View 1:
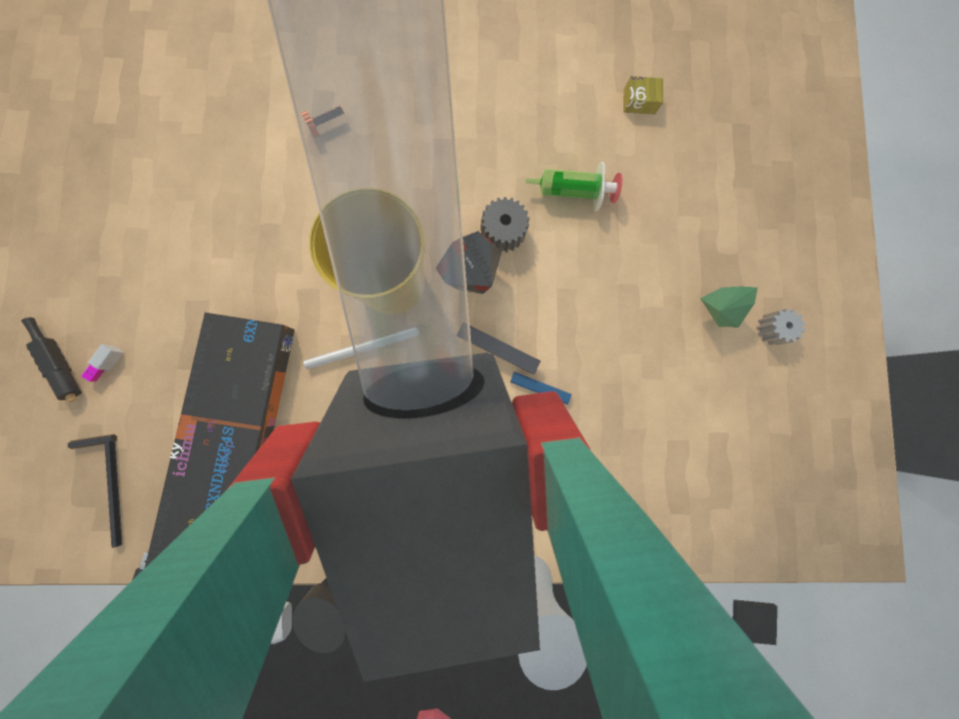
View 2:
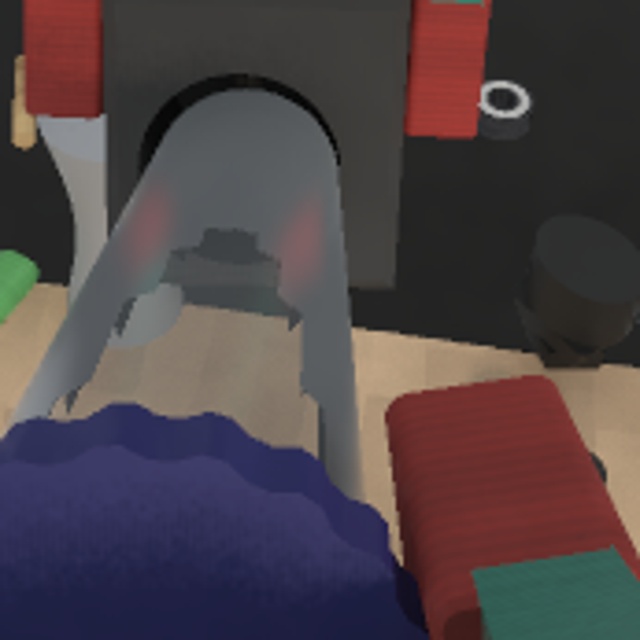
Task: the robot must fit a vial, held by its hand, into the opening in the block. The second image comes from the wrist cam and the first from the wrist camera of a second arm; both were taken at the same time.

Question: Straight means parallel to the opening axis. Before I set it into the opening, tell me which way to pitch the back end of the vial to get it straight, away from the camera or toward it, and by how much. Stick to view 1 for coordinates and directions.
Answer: Away from the camera by 7°

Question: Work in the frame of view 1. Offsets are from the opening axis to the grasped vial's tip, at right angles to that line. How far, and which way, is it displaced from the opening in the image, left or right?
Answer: 1 mm left
